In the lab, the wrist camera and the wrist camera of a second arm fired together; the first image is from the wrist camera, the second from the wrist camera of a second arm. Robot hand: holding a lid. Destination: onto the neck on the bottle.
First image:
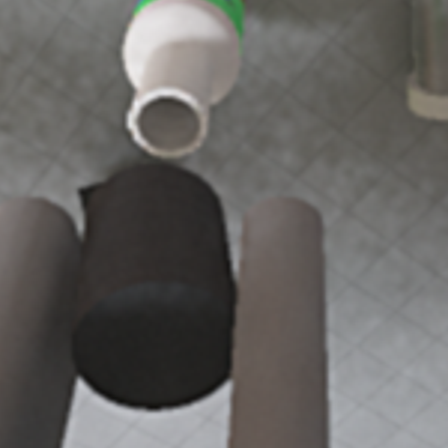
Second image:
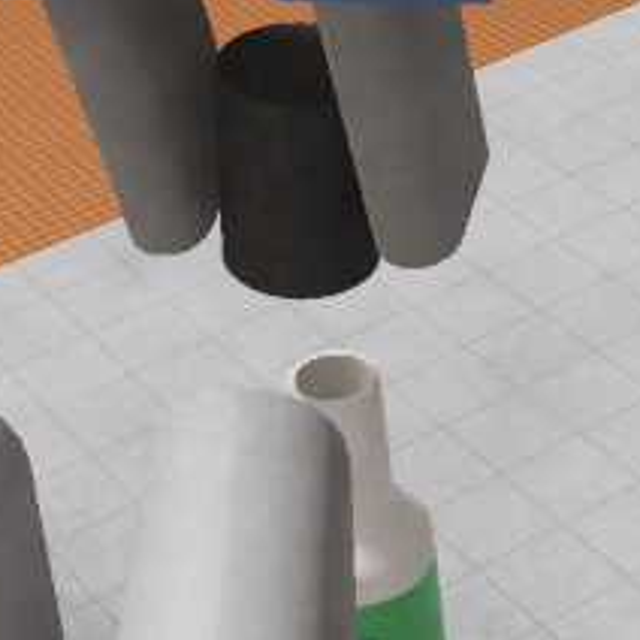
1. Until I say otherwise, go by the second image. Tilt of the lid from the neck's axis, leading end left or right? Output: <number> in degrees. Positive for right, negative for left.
-7
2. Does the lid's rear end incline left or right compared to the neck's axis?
Right
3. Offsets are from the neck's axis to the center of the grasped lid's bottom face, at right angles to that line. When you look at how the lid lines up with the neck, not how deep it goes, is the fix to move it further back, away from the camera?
Yes
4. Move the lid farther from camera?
Yes
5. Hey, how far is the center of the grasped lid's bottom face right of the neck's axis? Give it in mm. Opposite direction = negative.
-1
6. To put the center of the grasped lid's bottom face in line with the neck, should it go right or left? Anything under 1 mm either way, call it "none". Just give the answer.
Right
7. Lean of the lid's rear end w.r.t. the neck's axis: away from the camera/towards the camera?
Towards
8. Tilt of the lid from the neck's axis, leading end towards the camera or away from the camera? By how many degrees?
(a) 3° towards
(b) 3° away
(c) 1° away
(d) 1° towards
b
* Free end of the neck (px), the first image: [168, 124]
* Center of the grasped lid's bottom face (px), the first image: [155, 222]
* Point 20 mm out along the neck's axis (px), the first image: [151, 203]
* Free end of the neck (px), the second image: [332, 376]
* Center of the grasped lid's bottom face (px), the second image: [301, 254]
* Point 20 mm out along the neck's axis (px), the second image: [310, 224]
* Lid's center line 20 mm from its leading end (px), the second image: [300, 87]
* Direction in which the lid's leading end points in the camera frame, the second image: [-0.04, 0.78, 0.63]
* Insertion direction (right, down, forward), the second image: [0.08, 0.79, 0.61]
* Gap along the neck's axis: 19 mm
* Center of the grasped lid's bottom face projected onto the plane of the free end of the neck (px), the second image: [322, 396]
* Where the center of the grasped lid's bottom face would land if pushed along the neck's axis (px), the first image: [170, 147]
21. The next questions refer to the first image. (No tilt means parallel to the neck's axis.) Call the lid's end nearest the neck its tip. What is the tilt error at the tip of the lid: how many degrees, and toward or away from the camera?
2° away from the camera
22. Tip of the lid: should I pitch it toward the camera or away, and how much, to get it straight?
Toward, 2°
